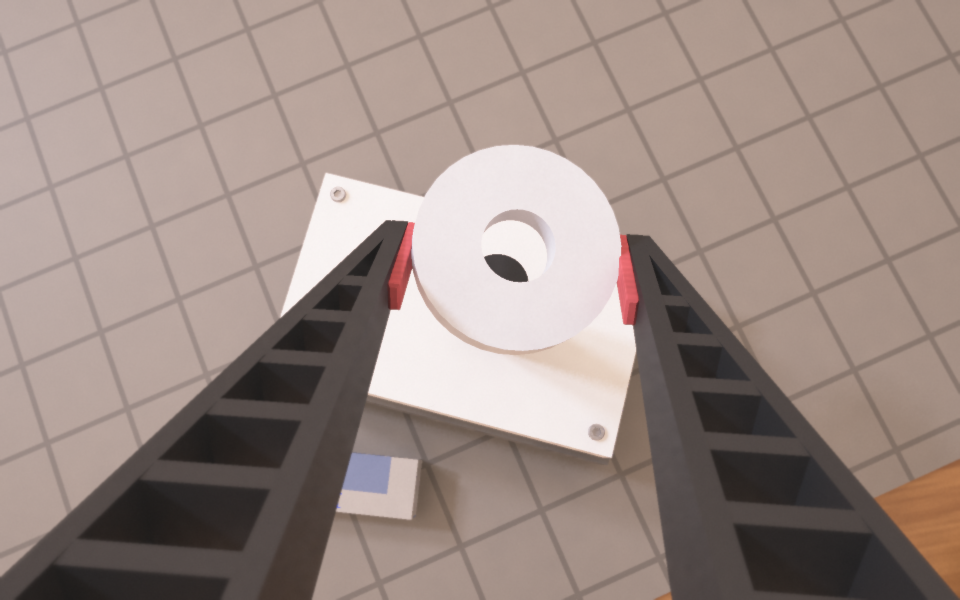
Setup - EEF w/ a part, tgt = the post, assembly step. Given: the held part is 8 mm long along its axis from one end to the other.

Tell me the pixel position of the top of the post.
[497, 284]
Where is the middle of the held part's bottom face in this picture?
[511, 255]
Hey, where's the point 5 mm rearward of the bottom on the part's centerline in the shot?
[516, 249]
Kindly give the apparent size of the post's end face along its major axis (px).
64
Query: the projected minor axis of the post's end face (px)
62
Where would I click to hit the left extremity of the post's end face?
[465, 284]
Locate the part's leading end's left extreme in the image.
[411, 252]
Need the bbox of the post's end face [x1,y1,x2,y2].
[465, 254, 528, 315]
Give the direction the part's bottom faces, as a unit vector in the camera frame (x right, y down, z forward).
[-0.12, 0.17, 0.98]
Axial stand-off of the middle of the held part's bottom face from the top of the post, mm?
Hard to tell when looking along the axis: roughly 7 to 26 mm. A side view would help.
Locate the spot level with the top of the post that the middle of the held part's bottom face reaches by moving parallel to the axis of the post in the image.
[510, 271]
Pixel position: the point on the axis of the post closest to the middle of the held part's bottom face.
[496, 269]
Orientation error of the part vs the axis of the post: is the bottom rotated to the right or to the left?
left
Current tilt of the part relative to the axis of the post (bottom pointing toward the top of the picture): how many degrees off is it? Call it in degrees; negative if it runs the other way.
1
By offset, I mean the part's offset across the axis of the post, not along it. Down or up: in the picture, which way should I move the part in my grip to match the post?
down
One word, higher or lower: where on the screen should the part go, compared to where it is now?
lower
